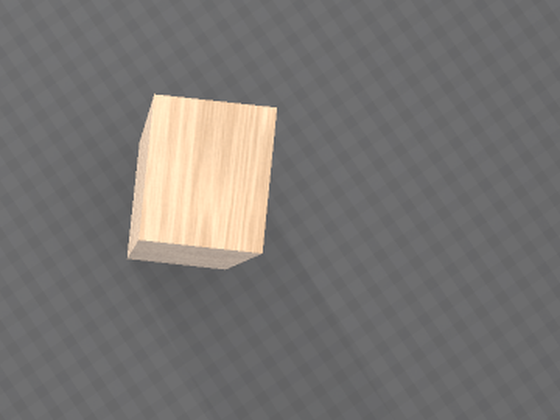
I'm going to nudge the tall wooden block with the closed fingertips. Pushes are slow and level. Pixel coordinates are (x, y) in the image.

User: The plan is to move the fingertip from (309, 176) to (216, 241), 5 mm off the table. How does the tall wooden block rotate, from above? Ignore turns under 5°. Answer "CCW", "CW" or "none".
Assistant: CW

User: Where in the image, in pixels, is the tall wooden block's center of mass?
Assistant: (193, 191)

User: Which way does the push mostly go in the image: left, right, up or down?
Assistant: left
